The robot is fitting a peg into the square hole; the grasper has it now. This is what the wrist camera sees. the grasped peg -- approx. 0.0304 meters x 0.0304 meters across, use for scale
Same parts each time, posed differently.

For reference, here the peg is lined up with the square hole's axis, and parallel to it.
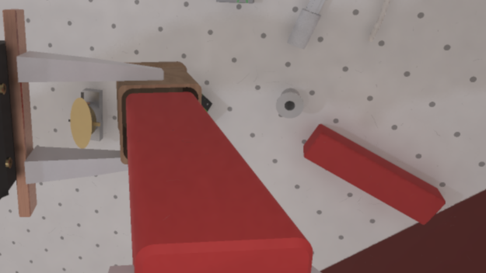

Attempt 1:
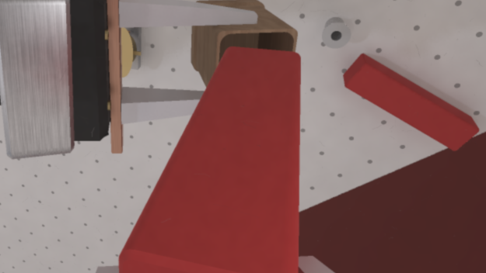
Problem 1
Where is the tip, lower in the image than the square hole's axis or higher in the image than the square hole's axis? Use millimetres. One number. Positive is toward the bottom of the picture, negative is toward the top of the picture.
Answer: -1.3

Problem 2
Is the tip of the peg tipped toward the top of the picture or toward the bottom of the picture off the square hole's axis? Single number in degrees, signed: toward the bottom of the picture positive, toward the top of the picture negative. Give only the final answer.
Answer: -1

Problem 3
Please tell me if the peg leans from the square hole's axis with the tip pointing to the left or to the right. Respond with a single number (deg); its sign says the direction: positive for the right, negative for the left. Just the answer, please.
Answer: +21
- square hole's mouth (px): [254, 68]

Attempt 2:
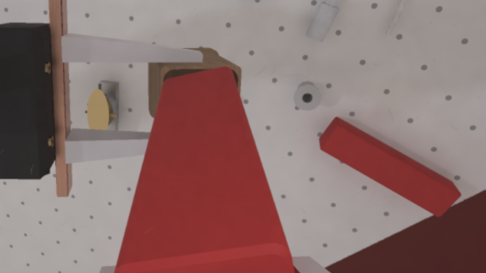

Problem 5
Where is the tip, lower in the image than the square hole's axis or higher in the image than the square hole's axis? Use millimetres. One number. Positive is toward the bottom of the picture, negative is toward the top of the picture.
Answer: -2.3

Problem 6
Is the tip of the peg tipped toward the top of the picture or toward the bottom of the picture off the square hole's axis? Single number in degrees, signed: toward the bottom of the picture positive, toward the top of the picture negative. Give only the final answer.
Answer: -5

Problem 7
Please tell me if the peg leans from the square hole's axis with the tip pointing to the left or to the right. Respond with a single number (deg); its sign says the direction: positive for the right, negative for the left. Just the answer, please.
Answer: +9
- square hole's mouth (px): [200, 106]

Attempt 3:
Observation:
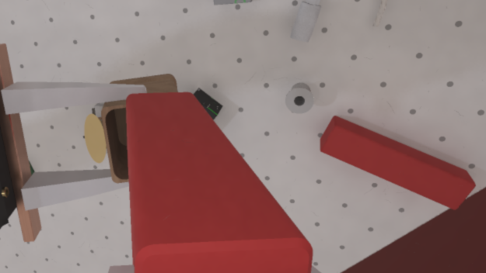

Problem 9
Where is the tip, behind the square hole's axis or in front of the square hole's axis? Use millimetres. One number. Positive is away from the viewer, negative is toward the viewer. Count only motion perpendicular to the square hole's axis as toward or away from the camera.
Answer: -7.3

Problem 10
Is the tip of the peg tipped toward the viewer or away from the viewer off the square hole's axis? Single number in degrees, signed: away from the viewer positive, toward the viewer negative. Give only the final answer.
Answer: -1

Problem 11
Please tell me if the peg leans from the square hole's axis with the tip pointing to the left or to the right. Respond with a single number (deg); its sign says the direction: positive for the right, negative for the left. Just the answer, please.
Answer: -3
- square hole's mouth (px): [146, 141]

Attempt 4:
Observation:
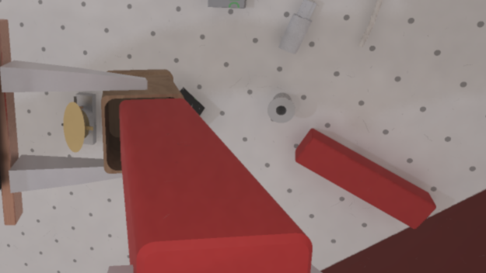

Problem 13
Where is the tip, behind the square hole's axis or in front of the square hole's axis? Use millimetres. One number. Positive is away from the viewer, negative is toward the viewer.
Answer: -0.6

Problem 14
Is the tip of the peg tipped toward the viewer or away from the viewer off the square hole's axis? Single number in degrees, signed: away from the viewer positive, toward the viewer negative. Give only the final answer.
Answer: +1

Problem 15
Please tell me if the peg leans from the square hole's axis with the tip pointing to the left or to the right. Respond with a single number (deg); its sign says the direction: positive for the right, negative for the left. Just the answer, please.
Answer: -2
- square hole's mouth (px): [143, 134]
